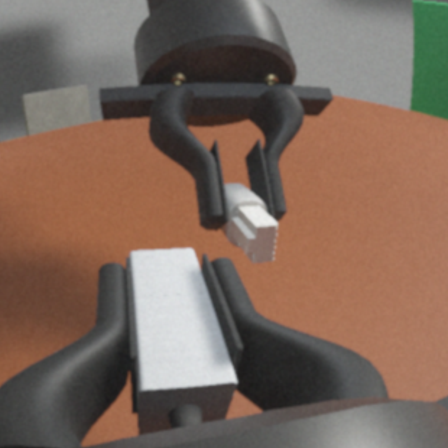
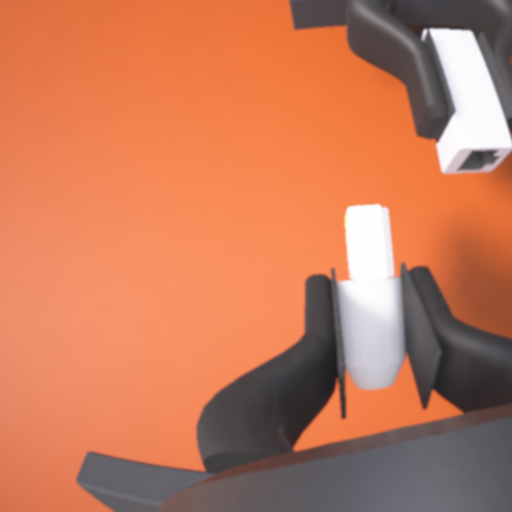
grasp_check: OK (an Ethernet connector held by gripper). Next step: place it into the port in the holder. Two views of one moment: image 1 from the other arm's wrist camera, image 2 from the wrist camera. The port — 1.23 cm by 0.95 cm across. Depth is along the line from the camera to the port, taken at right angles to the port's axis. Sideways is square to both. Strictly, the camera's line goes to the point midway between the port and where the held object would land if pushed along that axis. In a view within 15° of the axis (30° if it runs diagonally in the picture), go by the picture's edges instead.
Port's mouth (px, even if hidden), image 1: (161, 277)
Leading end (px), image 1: (265, 244)
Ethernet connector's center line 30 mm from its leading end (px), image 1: (233, 207)
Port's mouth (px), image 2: (476, 160)
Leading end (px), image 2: (361, 211)
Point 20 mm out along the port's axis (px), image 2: (492, 239)
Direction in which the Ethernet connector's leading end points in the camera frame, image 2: [-0.07, -0.99, 0.14]
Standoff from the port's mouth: 11.2 mm
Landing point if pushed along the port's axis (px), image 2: (356, 165)
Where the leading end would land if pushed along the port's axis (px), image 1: (280, 267)
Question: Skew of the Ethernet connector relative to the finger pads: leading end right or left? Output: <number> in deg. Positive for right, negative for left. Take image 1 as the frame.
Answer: +0.3
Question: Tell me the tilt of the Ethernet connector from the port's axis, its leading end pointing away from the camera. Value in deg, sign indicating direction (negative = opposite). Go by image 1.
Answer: -5.1
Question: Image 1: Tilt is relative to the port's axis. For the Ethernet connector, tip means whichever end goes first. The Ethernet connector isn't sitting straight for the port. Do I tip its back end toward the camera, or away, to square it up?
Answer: Toward
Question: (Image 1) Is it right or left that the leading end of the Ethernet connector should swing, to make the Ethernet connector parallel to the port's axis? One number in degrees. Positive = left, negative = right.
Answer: +2.5
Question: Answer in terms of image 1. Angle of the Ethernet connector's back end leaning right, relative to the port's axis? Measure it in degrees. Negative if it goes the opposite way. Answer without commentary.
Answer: -2.5
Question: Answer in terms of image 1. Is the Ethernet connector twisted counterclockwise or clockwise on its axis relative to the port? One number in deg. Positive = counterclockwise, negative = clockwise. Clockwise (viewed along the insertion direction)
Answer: -1.9
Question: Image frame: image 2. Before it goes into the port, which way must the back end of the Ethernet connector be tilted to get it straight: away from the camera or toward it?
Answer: The back end must be tilted 5.5° toward the camera.
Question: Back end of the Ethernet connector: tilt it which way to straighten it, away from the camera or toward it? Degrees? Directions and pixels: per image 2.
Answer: Toward the camera, 5.5°
